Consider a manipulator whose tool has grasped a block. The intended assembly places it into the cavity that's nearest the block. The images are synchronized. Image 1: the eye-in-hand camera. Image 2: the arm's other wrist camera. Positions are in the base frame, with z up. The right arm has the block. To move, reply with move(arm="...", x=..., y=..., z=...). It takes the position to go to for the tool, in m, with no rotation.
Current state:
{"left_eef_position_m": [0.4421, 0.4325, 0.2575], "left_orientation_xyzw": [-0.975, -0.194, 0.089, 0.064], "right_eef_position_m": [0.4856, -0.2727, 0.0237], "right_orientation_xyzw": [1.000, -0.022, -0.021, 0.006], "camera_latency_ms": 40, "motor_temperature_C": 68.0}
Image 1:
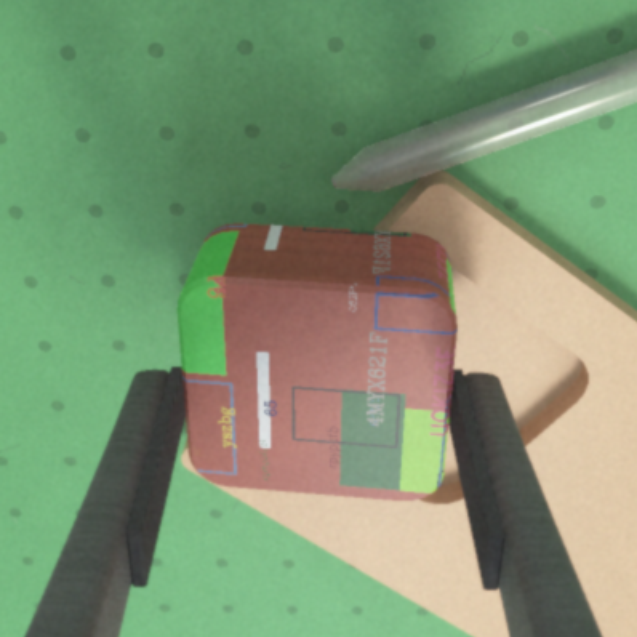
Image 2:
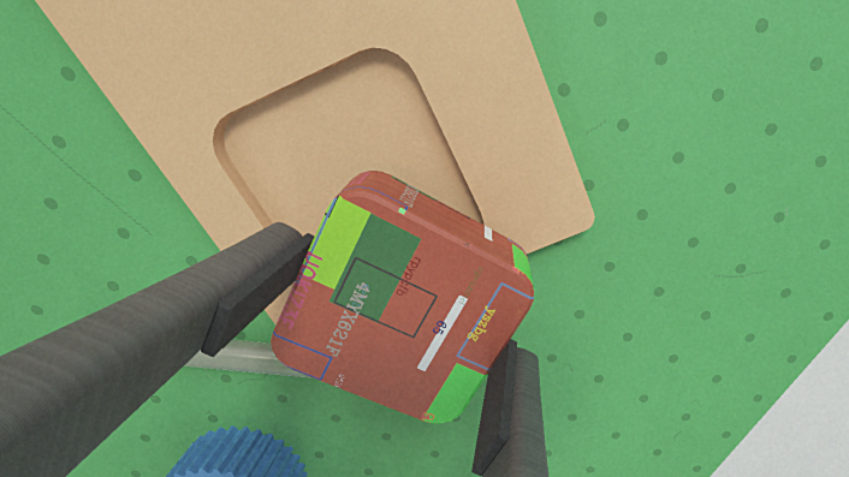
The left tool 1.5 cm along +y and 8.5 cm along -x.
move(arm="left", x=0.3571, y=0.4475, z=0.2575)
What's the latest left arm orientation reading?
[-0.975, -0.194, 0.089, 0.064]
